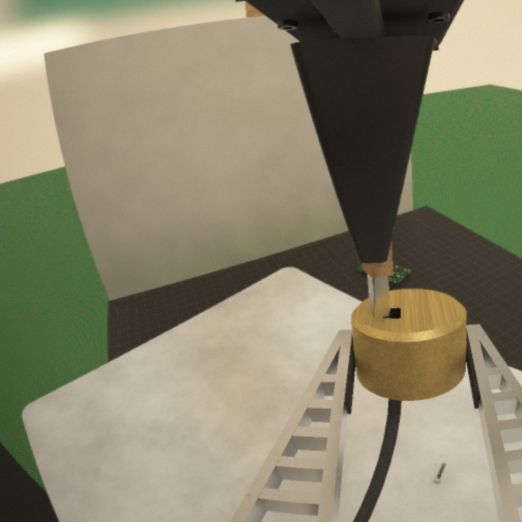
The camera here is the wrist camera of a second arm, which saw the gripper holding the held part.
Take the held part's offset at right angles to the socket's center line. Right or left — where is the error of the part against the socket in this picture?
Left
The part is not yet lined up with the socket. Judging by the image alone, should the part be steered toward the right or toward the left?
Toward the right
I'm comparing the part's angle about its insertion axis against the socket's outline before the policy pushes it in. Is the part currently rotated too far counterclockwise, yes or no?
Yes.
